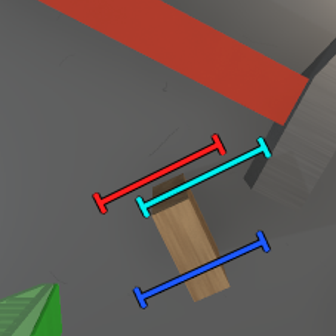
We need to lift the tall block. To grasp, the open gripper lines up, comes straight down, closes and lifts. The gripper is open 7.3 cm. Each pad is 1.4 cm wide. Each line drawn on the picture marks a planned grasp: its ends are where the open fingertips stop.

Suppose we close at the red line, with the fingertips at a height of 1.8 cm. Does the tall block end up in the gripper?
Yes
